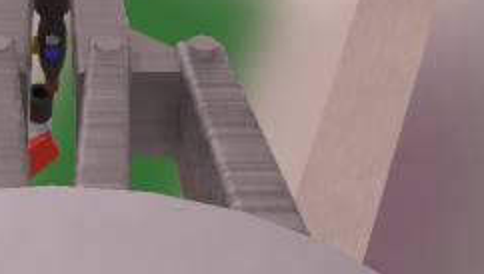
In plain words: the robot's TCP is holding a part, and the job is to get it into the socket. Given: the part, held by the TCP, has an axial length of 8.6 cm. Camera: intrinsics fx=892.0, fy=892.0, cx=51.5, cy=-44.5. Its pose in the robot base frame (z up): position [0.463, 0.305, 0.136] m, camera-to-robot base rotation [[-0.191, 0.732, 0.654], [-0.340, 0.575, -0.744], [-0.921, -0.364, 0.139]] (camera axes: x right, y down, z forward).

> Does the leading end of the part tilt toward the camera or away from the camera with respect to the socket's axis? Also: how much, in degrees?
away, 3 degrees
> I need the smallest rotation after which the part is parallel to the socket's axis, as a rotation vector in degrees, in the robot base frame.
[1, -2, 4]
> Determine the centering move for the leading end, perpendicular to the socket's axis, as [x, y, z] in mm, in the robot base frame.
[0.4, 1.0, 2.9]
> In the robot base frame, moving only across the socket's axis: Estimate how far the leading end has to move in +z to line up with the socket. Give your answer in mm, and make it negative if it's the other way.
3
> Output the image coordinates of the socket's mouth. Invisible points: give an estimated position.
(40, 92)
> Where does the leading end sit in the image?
(51, 92)
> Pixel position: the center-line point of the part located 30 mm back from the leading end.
(51, 11)
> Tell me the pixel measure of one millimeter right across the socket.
3.8
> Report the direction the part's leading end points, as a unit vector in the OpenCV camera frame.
[0.00, 0.75, 0.66]
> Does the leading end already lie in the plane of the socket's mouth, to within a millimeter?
yes
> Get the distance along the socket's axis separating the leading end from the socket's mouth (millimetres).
0 mm
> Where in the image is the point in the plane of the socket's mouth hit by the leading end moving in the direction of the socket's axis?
(51, 92)
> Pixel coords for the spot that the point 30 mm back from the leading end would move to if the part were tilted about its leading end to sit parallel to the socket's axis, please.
(59, 7)
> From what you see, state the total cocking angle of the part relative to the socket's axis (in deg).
4 degrees
